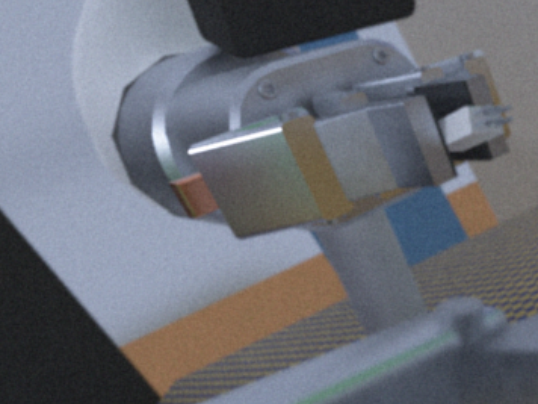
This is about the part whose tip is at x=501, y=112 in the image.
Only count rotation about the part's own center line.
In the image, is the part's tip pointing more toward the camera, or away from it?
Toward
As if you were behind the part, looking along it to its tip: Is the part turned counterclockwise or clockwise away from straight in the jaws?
Counterclockwise
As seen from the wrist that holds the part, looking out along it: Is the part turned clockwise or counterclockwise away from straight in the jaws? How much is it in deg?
Counterclockwise, 20°
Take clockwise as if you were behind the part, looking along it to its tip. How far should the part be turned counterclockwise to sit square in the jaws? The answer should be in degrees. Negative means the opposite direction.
-20
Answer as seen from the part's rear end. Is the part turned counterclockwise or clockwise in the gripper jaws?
Counterclockwise
